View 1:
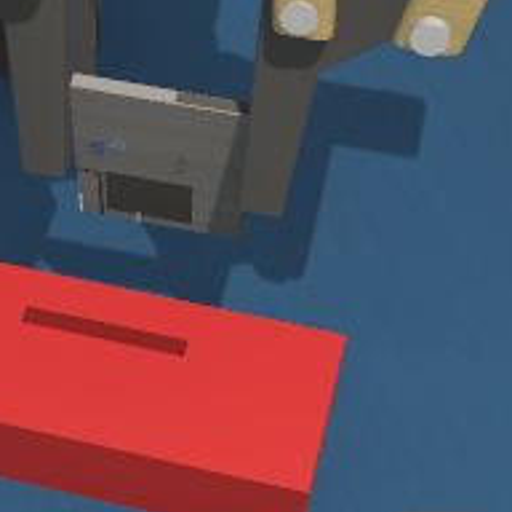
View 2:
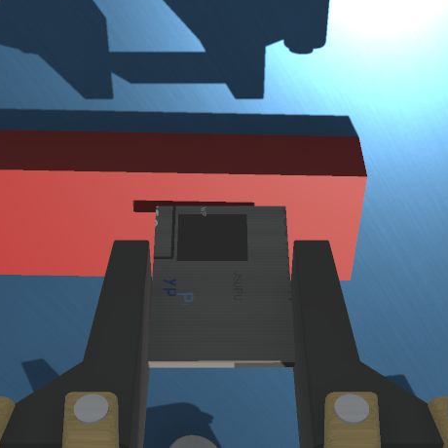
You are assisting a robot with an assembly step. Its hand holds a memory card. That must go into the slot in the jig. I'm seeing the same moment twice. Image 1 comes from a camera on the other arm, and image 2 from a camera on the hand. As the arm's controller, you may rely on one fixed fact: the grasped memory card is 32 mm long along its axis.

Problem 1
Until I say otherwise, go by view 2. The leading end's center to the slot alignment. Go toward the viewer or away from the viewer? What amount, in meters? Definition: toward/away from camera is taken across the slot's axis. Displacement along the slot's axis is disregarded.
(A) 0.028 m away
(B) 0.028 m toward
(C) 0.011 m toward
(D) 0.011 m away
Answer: D
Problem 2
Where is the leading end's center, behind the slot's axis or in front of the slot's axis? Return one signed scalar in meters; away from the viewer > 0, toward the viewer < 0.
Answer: -0.011
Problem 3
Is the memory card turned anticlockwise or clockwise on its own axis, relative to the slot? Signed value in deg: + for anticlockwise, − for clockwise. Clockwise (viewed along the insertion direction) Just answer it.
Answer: 1
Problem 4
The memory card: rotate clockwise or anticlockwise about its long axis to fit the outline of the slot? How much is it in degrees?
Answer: Clockwise, 1°
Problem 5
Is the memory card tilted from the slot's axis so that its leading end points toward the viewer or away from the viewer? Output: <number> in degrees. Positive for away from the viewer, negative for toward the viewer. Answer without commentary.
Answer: -13
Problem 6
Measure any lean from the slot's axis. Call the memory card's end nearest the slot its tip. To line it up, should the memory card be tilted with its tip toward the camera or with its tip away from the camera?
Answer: Tilt it 13° with its tip away from the camera.
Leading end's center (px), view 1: (161, 219)
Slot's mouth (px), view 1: (104, 331)
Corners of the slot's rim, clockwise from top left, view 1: (27, 305), (188, 340), (183, 356), (20, 321)
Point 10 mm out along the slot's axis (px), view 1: (105, 287)
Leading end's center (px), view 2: (221, 208)
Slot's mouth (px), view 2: (193, 207)
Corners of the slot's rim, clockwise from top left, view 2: (132, 200), (254, 202), (254, 214), (133, 212)
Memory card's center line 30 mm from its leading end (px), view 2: (221, 354)
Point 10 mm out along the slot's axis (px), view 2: (192, 239)
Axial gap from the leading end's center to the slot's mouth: 0.014 m
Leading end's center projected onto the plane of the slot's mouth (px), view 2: (221, 163)
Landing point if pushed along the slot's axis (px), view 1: (157, 282)
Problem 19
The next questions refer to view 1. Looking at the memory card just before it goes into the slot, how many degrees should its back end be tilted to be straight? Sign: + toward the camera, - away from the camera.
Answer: -13°
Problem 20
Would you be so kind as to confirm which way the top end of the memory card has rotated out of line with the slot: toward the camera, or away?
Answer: Toward
